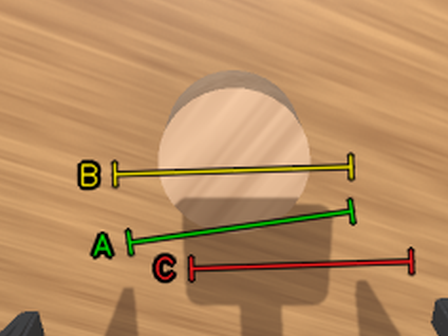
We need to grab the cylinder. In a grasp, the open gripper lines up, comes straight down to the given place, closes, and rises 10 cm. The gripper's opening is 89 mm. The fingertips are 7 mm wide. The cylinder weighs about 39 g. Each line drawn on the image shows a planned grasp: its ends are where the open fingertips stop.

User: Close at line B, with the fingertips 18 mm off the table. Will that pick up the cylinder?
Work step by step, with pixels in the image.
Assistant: Open fingertips: (115, 174) and (351, 166)
Way in: clear.
The fingers overlap it by 11 mm from their tips.
Width at the pads: 52 mm
Once gripped, the pads press on it about 5° from head-on.
Weight: about 39 g
Center of mass: (233, 152), 6 mm horizontally from the middle of where it's gripped
The pads can hold that.
Answer: Yes.
